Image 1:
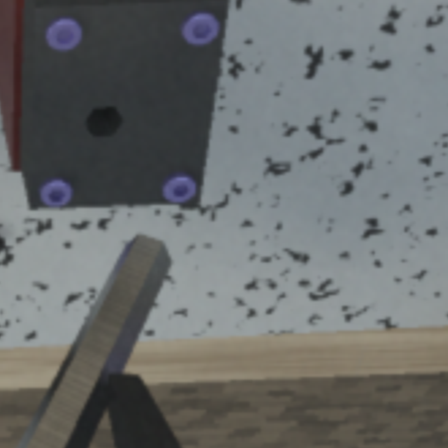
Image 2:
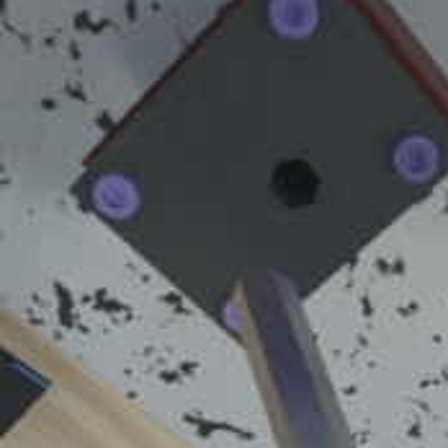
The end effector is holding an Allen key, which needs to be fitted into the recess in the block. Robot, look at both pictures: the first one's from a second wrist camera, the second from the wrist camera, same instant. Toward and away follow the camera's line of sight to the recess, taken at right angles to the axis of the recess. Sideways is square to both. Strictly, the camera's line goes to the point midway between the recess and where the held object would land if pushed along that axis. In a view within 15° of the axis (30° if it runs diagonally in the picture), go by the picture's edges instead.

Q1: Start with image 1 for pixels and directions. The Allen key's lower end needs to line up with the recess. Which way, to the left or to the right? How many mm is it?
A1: 0.3 mm right
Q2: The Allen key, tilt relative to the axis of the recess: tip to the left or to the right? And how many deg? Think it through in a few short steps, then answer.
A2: Tip at (149, 251)
30 mm back along its center line: (86, 380)
If it were straight, that would be at (208, 410)
The difference has a component of 105.0 px to the left
At about 7.25 px/mm, that's 105.0 / 7.25 = 14.5 mm
Its back end leans asin(14.5 / 30) = 29° that way, so its tip points to the right
So: 29° right
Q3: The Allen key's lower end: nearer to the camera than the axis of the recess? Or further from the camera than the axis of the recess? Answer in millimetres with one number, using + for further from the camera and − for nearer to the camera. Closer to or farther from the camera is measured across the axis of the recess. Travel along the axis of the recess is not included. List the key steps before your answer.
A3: Image 1: tip at (149, 251), recess at (103, 122)
Image 2: tip at (261, 290), recess at (294, 183)
Let g be the gap along the axis, d the offset away from image 1's camera, and s the offset to the right in image 1
s ≈ -0.3 mm
In image 1 it looks 22.4 mm out along the axis: 0.61 g + 0.79 d = 22.4
In image 2 it looks 13.1 mm out along the axis: 0.29 g - 0.95 d - 0.11 s = 13.1
Solving: g = 39.1 mm, d = -1.8 mm
So: -1.8
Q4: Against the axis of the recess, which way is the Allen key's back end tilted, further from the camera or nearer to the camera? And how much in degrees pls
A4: 14° nearer
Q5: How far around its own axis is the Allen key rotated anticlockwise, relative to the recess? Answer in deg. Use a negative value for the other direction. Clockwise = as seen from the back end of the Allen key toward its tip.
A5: -1
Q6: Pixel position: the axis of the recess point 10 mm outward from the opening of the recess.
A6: (114, 151)
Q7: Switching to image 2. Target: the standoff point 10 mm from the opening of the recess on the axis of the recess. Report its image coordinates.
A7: (288, 203)
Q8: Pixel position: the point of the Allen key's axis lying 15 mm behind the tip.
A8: (295, 387)
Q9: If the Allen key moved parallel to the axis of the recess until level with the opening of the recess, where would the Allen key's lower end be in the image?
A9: (292, 194)
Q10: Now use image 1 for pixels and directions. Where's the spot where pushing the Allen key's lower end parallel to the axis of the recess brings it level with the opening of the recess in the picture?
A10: (99, 115)
